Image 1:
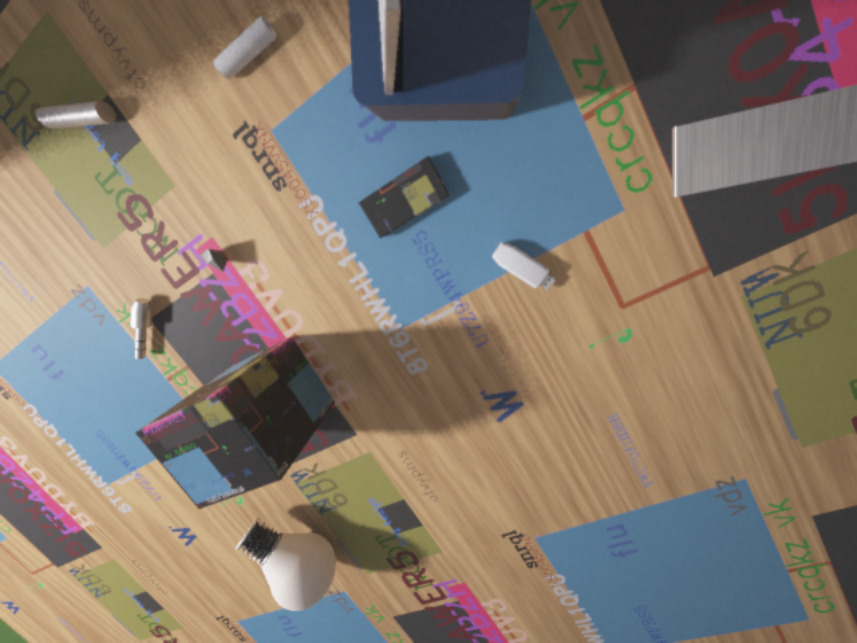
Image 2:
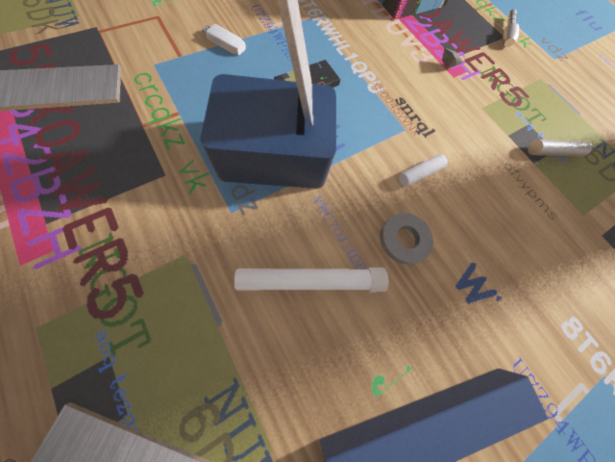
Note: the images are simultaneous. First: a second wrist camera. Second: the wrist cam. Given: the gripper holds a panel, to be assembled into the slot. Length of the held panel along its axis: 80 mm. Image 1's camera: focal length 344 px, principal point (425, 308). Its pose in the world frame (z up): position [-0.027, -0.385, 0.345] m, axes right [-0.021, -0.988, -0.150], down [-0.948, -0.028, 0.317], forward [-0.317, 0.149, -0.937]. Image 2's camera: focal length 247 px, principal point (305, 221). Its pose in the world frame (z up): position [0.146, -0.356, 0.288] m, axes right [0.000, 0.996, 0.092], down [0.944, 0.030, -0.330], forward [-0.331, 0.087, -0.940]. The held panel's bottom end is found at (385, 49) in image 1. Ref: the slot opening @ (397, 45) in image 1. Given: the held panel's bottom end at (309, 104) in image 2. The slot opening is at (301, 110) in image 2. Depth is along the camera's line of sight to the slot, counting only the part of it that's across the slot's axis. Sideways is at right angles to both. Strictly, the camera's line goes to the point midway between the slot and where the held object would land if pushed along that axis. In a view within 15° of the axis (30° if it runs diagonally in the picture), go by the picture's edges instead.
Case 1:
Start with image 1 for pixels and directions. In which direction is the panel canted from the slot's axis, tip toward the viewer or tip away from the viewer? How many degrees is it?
away, 9.6°
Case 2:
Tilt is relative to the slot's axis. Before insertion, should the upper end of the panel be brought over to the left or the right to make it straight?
left
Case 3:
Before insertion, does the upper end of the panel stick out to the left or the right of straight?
right
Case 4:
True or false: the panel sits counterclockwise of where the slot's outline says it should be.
True.
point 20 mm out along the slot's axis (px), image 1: (385, 24)
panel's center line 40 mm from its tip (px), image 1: (386, 3)
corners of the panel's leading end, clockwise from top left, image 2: (306, 83), (311, 82), (312, 126), (306, 127)
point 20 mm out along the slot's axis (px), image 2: (304, 82)
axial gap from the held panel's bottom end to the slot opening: 3.1 mm
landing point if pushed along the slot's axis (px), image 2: (308, 108)
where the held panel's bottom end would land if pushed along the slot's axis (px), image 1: (387, 52)
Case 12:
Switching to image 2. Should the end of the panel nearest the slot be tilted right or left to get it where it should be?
left
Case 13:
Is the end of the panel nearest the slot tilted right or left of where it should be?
right
